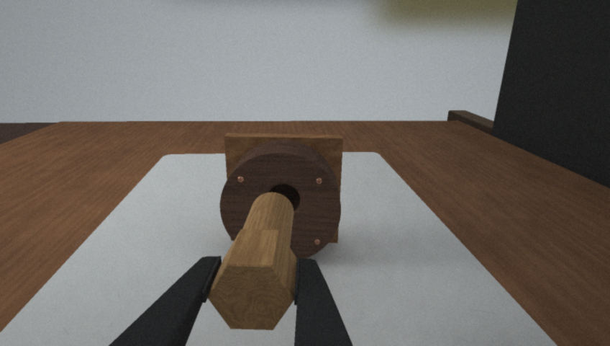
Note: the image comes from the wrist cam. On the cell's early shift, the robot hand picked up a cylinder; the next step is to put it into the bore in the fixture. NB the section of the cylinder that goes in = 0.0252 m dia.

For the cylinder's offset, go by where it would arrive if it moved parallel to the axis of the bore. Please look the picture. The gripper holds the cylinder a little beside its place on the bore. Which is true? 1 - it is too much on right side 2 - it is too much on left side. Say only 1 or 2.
2

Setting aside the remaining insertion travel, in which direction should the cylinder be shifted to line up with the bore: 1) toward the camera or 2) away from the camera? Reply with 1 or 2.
2

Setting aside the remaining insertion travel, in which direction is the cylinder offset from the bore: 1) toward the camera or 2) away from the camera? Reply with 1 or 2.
1

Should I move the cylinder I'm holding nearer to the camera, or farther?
I should move it farther.

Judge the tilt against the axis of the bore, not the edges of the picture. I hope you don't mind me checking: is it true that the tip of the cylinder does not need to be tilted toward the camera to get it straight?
No

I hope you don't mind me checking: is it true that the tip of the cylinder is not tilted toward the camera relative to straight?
Yes

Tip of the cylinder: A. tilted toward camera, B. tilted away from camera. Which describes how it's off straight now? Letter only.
B
